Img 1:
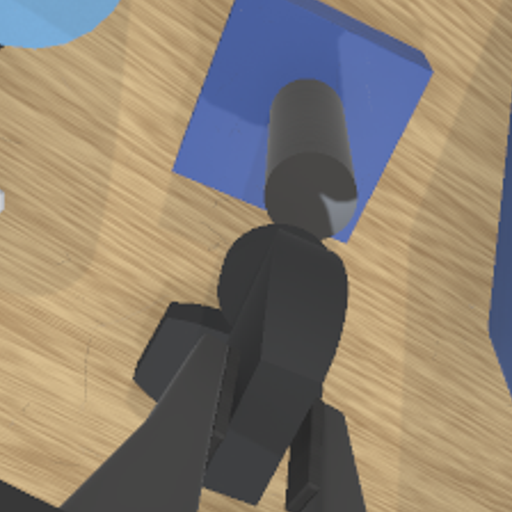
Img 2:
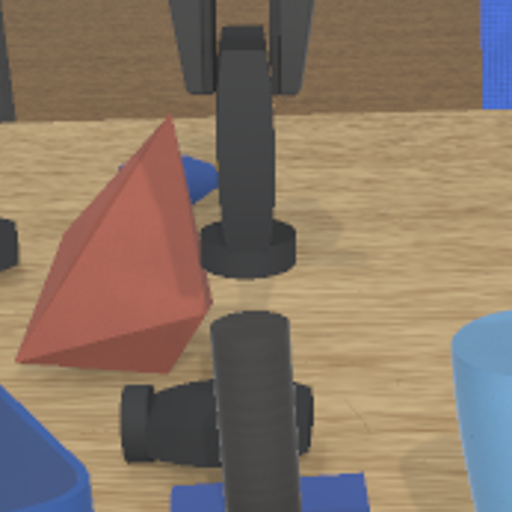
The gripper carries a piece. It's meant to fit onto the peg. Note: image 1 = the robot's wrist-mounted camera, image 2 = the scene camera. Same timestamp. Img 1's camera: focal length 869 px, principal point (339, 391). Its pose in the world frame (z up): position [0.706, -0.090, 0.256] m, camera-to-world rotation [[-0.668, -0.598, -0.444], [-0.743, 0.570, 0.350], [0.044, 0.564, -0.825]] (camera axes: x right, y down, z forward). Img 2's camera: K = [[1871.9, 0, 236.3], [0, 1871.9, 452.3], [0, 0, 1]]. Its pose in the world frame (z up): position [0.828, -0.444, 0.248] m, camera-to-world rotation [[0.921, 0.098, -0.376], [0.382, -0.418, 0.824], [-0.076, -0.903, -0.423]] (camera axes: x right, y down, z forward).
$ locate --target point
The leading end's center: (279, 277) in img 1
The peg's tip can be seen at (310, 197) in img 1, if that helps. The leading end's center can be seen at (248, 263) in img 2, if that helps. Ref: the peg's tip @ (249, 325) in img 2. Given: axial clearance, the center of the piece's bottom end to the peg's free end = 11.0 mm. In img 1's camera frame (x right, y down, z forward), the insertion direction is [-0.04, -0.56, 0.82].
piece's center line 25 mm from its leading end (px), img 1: (272, 335)
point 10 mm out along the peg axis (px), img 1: (311, 216)
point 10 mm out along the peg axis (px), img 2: (246, 287)
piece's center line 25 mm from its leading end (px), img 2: (245, 167)
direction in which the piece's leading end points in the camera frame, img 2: [0.03, 0.90, 0.43]
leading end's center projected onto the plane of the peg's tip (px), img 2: (251, 303)
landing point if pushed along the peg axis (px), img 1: (280, 255)
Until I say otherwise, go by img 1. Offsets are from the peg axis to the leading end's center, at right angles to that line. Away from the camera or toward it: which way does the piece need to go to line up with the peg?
toward
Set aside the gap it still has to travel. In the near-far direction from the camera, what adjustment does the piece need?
Move it nearer the camera.
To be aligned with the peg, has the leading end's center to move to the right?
yes
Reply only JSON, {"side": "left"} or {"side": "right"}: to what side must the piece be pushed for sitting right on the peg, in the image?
{"side": "right"}
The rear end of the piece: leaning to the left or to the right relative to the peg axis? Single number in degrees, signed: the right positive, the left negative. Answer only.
-2.6
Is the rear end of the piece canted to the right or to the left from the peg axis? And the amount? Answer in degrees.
2.6° left
